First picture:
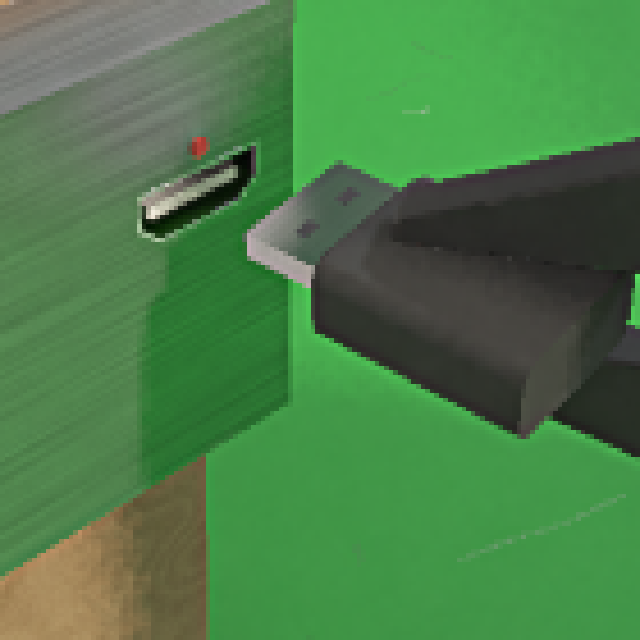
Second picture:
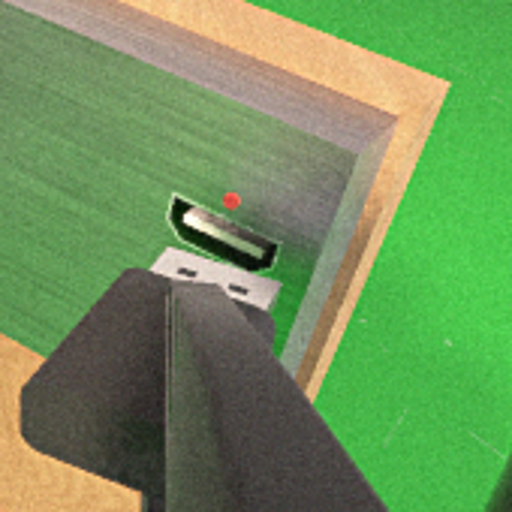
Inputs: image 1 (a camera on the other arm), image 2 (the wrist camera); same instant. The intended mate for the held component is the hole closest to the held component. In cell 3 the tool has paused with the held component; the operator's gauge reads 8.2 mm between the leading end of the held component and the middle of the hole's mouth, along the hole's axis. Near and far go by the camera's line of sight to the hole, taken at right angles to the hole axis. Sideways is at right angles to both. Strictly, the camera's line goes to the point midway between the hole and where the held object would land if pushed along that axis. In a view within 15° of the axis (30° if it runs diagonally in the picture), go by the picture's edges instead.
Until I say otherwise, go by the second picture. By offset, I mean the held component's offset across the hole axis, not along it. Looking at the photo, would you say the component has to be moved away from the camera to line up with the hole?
Yes
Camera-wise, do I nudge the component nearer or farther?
farther
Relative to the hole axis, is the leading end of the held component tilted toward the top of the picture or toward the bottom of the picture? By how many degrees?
Up, 8 degrees
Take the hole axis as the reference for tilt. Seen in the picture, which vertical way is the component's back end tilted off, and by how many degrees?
Down, 8°
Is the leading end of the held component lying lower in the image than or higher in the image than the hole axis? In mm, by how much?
Lower, 4 mm
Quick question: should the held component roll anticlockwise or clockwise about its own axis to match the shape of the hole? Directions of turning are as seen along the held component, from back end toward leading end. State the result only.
Clockwise
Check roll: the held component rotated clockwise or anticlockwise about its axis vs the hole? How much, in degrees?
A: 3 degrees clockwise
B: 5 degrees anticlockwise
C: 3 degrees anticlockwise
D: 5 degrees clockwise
B
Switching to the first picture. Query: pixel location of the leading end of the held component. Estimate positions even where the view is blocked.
(291, 213)
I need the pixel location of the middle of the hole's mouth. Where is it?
(198, 195)
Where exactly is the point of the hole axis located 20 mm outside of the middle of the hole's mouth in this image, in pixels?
(350, 280)
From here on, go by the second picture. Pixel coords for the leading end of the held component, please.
(221, 279)
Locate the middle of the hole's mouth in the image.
(220, 238)
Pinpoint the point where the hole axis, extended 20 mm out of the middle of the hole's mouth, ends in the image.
(141, 302)
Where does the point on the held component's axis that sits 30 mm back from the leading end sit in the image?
(115, 433)
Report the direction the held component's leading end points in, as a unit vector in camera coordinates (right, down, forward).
[0.39, -0.52, 0.76]
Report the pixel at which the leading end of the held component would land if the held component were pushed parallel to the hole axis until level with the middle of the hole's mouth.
(249, 254)
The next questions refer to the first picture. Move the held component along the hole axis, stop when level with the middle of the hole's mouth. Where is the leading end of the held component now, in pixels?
(231, 181)
